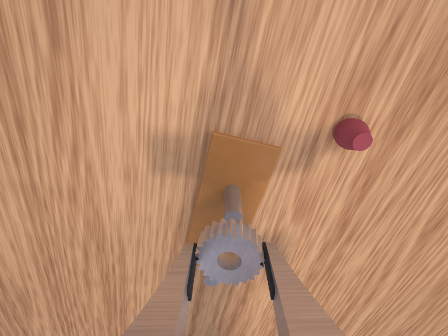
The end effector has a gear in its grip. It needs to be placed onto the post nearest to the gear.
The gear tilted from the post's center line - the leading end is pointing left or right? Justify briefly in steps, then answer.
Leading end at (230, 244)
10 mm back along its center line: (229, 257)
If it were straight, that would be at (230, 258)
The difference has a component of 1.4 px left
At about 1.92 px/mm, that's 1.4 / 1.92 = 0.7 mm
Its tail end leans asin(0.7 / 10) = 4° that way, so its leading end points right
Final answer: right
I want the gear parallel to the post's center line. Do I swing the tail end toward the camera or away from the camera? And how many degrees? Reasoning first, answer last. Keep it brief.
If it were straight, the gear would be seen about 47° from end-on
It's seen about 43° from end-on
Its tail end leans 47 - 43 = 4° toward the camera, so its leading end points away from the camera
Final answer: away, 4 degrees
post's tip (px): (233, 218)
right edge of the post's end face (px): (242, 218)
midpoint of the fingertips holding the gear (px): (229, 247)
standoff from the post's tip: 21.2 mm
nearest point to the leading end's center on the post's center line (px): (234, 244)
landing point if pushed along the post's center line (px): (229, 218)
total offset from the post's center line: 2.4 mm
